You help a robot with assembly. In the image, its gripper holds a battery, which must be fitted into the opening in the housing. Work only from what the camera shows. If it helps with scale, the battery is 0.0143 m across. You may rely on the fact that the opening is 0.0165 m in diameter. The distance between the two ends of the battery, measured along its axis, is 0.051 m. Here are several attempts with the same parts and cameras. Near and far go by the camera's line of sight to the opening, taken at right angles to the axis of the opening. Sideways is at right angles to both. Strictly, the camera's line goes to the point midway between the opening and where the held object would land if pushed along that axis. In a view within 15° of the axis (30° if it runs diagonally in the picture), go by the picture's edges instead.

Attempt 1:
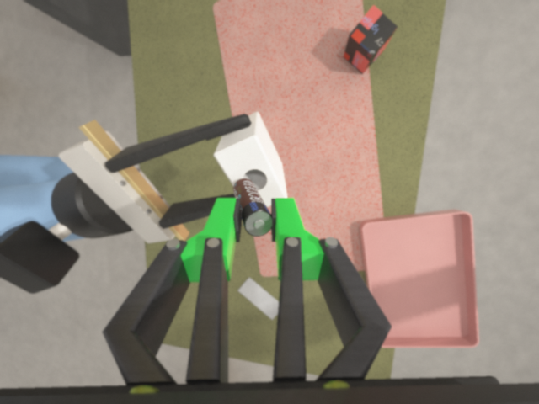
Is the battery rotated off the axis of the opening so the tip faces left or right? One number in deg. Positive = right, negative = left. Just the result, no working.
-11.3
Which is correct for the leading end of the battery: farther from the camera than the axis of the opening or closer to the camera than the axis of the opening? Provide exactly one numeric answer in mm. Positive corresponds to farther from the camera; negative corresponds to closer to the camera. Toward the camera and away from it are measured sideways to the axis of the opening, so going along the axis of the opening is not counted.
6
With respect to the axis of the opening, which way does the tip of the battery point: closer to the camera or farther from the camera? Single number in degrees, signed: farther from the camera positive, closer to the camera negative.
13.2
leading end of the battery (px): x=243, y=188
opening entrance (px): x=255, y=180
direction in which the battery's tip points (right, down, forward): [-0.25, -0.40, 0.88]

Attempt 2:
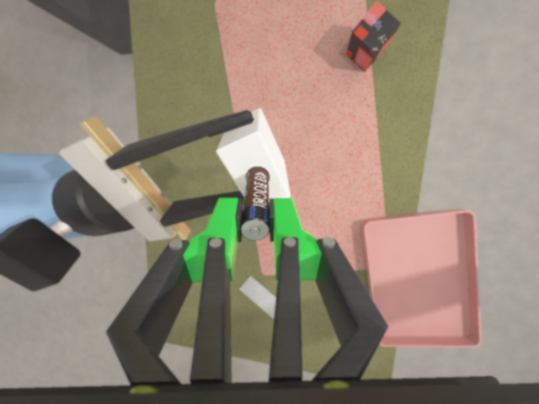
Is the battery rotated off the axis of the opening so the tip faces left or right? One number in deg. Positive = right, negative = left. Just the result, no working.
0.3
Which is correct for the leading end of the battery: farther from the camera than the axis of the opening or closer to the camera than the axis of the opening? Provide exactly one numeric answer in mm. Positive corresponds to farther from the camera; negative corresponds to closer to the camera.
0
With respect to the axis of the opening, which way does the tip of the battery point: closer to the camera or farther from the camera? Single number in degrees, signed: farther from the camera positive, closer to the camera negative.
-0.3
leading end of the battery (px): x=257, y=178
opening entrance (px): x=257, y=177
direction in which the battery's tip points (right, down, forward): [-0.01, -0.60, 0.80]

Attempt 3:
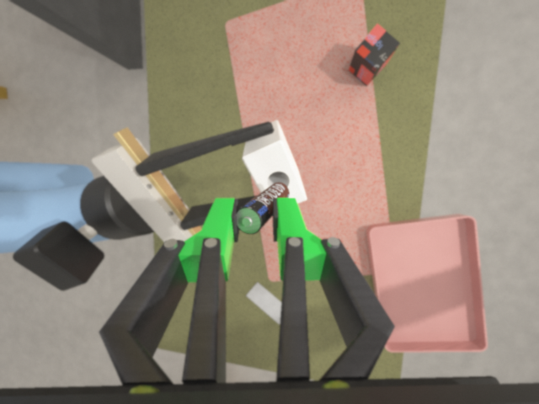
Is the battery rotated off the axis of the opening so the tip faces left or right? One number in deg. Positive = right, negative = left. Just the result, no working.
19.2
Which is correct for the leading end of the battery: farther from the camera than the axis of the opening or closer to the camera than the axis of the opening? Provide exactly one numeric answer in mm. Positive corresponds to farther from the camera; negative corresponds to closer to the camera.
1
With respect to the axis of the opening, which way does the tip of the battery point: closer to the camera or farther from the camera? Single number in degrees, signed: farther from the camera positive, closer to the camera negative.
16.4
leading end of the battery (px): x=279, y=192
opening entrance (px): x=278, y=181
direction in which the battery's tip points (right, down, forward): [0.34, -0.32, 0.88]

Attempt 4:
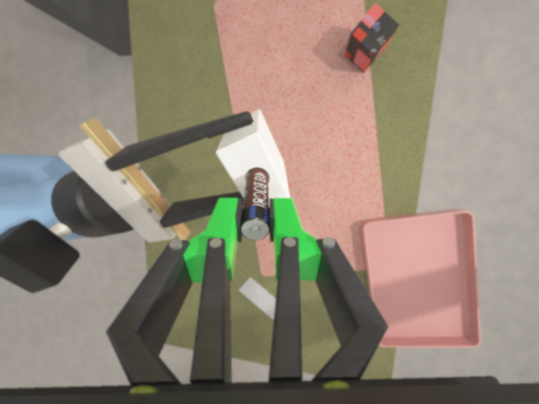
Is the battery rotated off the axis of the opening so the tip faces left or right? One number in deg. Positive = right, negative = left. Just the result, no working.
0.0
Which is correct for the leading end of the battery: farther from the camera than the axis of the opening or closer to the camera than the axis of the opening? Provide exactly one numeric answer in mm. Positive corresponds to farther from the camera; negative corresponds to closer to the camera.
0
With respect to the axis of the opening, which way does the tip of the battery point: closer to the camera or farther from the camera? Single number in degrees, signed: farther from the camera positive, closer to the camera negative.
0.0
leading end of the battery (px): x=257, y=178
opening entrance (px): x=257, y=178
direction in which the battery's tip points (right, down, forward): [-0.02, -0.59, 0.81]

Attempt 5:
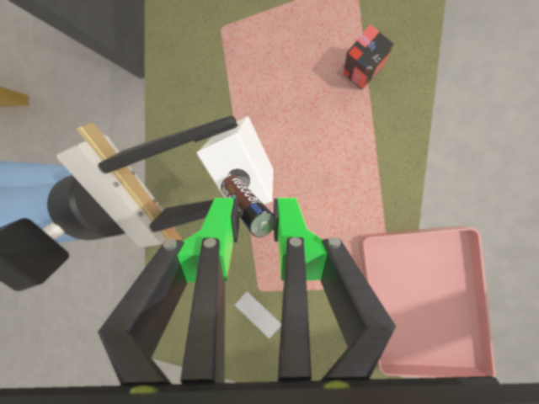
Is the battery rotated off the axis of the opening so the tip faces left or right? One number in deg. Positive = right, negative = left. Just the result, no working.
-25.0
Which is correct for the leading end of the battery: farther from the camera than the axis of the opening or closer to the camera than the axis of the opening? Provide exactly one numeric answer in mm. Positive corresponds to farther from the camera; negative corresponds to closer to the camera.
4
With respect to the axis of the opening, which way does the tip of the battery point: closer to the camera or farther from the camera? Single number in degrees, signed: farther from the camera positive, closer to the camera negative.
13.0
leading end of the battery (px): x=231, y=185
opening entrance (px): x=238, y=180
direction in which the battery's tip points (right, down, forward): [-0.44, -0.44, 0.78]

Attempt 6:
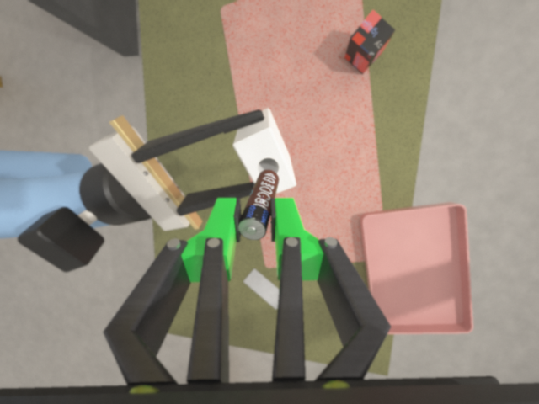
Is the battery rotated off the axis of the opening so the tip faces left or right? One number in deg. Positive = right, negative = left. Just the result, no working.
10.5
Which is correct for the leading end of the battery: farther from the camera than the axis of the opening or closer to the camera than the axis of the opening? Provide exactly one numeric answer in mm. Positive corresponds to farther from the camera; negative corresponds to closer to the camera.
-4
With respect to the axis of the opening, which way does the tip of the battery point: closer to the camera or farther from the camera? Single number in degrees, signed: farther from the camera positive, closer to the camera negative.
0.7
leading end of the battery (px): x=268, y=179
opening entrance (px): x=268, y=167
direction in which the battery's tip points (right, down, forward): [0.16, -0.58, 0.80]

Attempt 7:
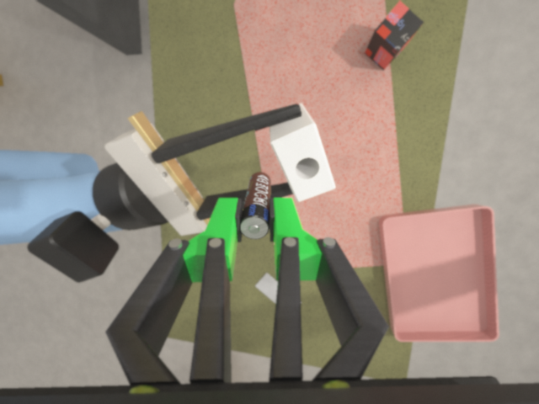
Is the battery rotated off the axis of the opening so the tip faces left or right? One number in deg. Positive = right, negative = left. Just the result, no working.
1.9
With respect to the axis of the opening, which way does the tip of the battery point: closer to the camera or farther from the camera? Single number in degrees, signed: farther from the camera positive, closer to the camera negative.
4.3
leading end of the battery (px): x=260, y=181
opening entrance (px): x=307, y=168
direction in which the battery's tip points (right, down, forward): [0.02, -0.53, 0.85]
